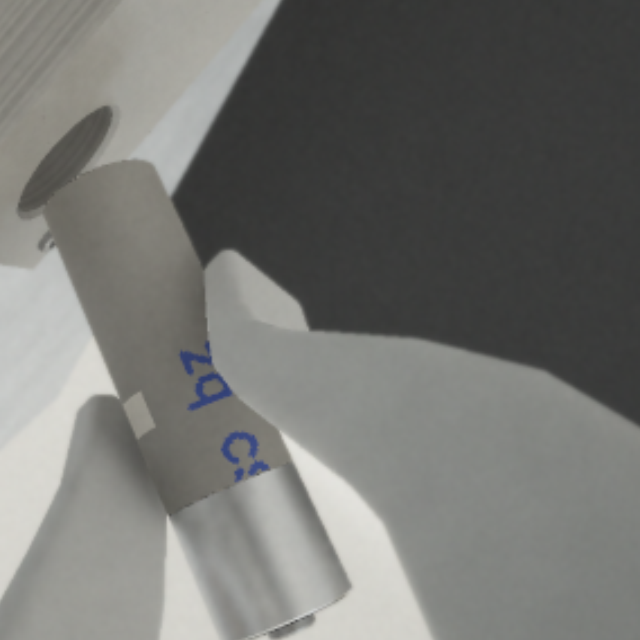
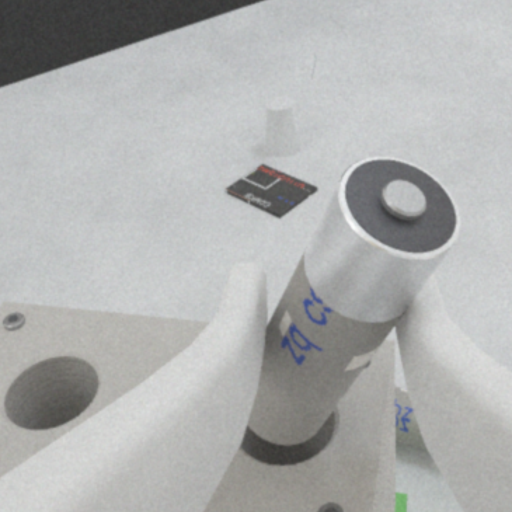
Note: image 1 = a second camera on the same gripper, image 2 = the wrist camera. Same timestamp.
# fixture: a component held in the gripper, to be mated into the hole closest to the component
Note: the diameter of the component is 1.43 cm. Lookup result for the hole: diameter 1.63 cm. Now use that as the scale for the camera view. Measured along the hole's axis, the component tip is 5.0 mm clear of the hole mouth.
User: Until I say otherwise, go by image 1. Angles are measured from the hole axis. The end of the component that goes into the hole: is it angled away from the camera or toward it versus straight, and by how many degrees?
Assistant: Away from the camera, 9°
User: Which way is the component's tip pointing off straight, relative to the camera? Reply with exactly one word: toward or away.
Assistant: away
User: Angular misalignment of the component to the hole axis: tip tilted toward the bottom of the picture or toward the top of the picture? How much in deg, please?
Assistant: up, 23°
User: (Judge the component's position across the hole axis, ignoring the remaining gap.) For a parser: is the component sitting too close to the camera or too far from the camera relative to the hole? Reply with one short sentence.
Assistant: It is too close to the camera.
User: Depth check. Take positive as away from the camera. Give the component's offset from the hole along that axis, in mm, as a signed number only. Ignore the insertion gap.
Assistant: -0.7
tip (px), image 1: (98, 190)
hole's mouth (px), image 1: (70, 163)
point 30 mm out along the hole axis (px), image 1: (263, 332)
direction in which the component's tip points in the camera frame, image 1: [-0.38, -0.86, 0.35]
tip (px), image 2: (281, 401)
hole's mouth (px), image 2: (283, 418)
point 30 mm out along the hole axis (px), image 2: (266, 276)
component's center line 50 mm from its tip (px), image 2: (401, 203)
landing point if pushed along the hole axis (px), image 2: (283, 422)
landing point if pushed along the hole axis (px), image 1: (67, 163)
